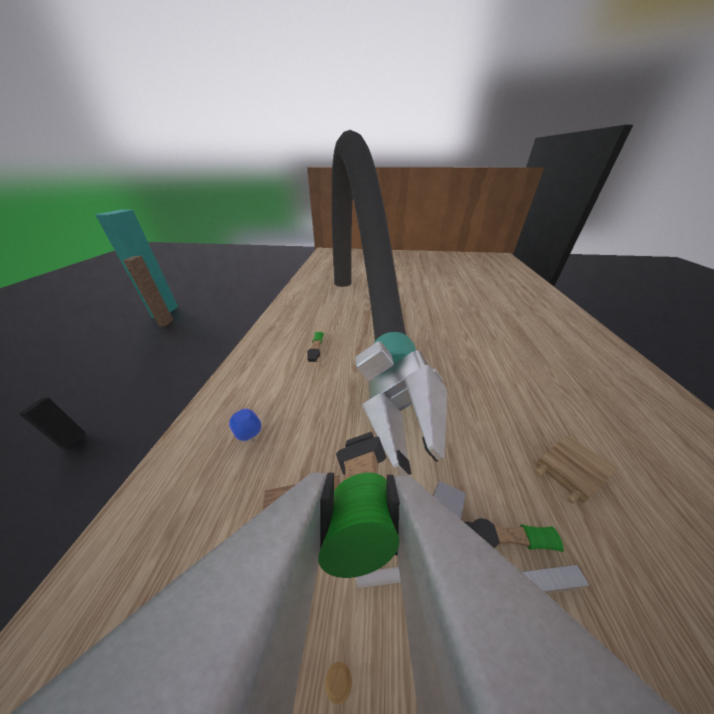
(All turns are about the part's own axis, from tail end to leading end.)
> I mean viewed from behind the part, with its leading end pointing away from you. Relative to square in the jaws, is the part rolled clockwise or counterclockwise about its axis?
counterclockwise

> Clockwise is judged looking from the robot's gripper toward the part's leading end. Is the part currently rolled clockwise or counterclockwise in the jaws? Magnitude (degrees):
counterclockwise, 21°

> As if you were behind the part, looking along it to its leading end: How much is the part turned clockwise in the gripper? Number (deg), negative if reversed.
-21

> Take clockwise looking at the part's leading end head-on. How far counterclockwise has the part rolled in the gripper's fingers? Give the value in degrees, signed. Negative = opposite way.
-21
